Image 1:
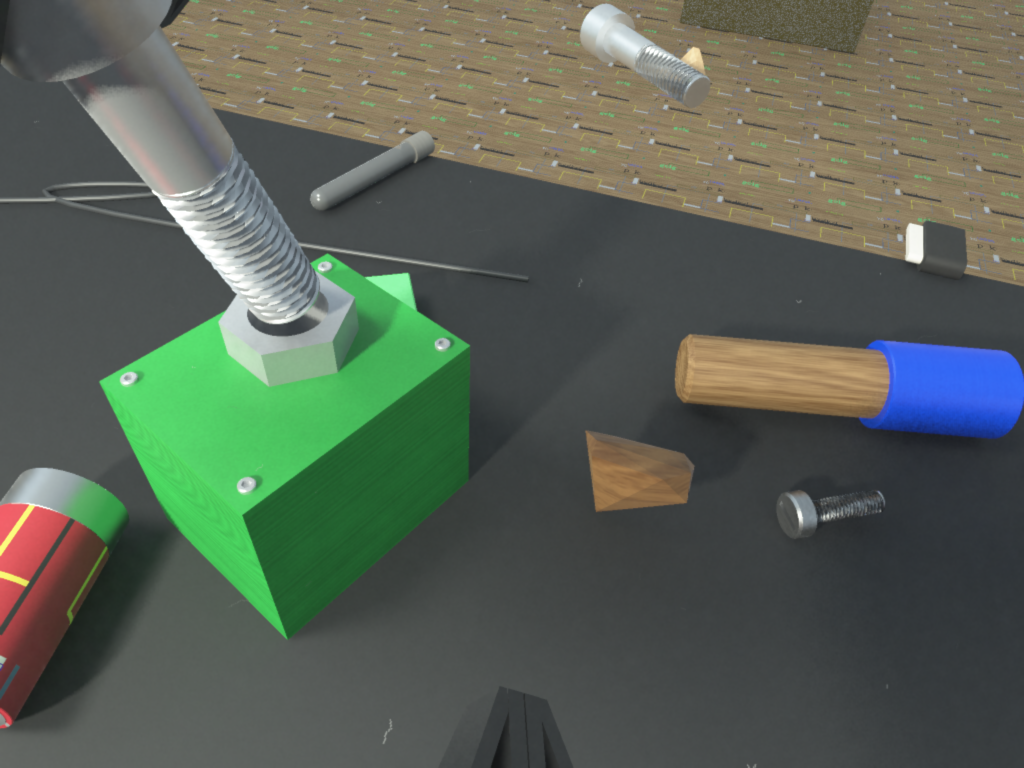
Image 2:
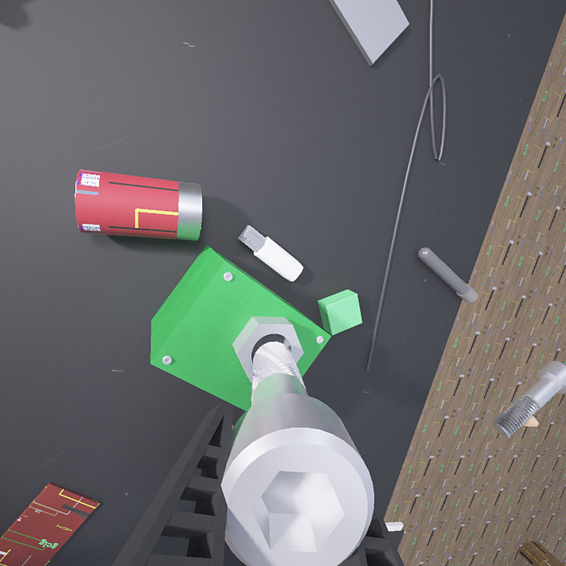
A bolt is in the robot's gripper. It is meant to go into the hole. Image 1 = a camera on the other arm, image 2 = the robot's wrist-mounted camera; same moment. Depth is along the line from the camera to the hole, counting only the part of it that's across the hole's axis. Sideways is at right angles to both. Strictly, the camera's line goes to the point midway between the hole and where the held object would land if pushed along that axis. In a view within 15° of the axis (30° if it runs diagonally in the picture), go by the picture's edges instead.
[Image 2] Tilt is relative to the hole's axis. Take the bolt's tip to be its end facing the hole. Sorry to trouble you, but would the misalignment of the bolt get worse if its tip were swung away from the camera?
Yes
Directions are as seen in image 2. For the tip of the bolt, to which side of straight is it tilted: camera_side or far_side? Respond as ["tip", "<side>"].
["tip", "far_side"]
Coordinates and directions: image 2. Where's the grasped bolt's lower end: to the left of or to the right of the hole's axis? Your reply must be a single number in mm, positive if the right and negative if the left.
-2
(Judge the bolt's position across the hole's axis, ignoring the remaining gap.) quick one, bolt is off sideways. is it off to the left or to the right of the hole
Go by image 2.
to the left
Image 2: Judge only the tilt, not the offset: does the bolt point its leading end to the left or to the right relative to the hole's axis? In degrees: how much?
Right, 7 degrees
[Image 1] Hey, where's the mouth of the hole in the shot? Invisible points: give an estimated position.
(288, 309)
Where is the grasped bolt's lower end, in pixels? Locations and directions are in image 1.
(285, 294)
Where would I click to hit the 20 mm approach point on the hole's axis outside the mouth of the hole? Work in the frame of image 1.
(275, 249)
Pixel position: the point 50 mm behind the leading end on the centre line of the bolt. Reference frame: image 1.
(185, 155)
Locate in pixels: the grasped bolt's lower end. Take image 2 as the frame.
(273, 360)
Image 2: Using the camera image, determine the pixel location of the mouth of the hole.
(271, 353)
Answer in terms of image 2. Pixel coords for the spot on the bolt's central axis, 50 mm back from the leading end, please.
(280, 402)
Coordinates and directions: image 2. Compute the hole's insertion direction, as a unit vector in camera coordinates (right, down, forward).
[-0.35, -0.23, 0.91]
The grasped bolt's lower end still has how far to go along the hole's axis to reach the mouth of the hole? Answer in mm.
7 mm
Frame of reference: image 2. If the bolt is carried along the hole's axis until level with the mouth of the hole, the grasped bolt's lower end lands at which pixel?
(269, 355)
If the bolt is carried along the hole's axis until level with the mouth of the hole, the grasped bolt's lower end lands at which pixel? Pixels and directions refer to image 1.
(289, 312)
